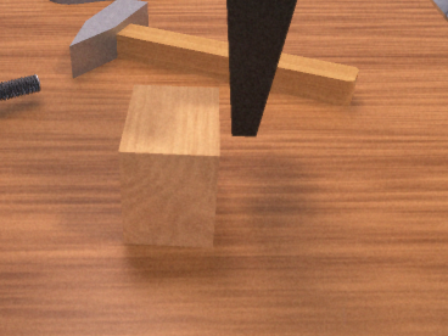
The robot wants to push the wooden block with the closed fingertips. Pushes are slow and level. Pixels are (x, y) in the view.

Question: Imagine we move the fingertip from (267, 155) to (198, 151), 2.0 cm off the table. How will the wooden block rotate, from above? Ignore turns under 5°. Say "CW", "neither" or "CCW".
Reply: CCW

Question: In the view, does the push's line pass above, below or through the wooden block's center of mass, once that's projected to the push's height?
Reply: Above it

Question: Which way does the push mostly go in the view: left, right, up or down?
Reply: left
